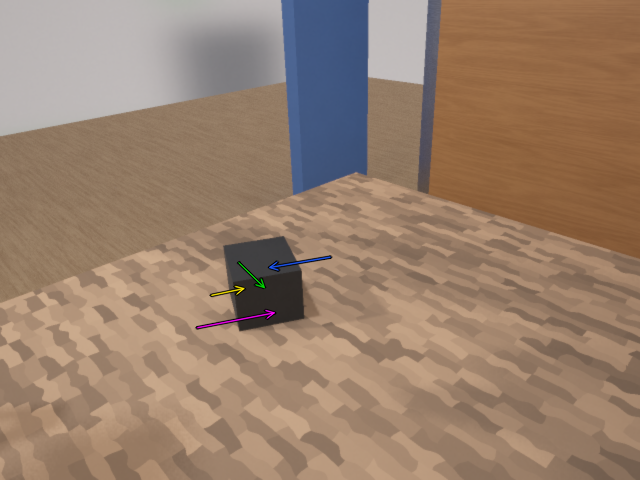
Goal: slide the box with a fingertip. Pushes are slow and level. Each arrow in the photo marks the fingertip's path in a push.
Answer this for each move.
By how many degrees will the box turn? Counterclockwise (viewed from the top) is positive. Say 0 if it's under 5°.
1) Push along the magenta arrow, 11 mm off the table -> 35
